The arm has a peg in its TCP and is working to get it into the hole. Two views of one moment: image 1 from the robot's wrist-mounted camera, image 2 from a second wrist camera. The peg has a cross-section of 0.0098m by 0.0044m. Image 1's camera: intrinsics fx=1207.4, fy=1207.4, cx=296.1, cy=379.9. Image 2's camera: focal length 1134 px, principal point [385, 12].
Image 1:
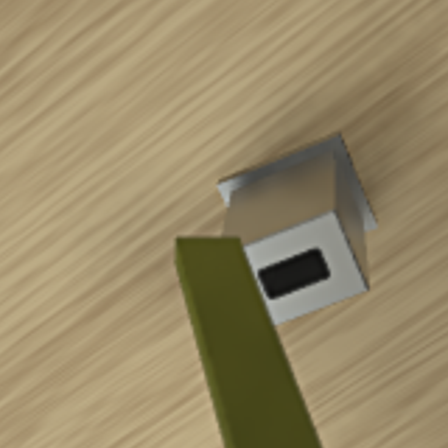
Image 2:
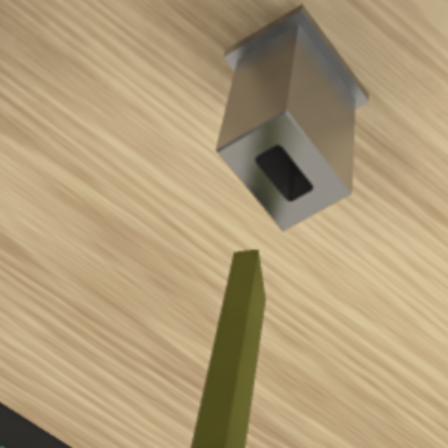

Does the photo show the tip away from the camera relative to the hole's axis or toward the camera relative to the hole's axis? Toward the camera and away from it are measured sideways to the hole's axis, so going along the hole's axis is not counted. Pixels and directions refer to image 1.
toward

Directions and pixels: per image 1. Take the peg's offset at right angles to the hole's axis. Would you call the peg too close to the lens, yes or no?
Yes

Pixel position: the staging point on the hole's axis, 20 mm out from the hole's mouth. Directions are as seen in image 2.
[274, 243]

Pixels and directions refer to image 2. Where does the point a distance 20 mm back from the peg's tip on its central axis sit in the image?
[239, 332]

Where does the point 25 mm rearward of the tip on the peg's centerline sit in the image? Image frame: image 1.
[232, 326]

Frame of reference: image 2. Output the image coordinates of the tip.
[249, 276]

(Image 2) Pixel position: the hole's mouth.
[284, 173]

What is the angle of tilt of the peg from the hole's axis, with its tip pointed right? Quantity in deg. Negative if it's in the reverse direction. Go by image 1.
-13

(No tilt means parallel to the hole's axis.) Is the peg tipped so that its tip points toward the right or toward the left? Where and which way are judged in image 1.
Its tip points toward the left.

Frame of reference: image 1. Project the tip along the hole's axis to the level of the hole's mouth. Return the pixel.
[212, 226]

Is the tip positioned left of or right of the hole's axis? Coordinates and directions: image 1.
left

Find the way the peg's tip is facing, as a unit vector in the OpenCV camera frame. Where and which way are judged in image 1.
[-0.20, -0.50, 0.84]

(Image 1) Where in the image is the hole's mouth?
[293, 274]

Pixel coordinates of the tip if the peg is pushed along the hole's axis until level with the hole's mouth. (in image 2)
[255, 239]

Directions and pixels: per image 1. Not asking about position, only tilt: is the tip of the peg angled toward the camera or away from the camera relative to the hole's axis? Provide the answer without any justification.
toward

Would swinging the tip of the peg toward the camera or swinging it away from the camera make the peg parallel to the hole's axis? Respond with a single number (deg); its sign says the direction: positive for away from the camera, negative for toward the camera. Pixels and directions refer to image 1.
2

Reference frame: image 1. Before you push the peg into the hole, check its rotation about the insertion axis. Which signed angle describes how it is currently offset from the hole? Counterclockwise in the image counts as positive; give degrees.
-27°

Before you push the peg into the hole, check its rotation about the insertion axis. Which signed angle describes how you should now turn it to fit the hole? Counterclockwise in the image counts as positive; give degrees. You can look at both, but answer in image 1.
+27°

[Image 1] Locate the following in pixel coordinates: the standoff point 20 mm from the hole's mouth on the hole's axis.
[290, 324]

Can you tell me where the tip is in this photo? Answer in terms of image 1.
[206, 249]

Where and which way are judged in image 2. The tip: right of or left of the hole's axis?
left

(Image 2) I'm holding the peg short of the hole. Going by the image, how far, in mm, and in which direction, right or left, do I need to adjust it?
3 mm, right
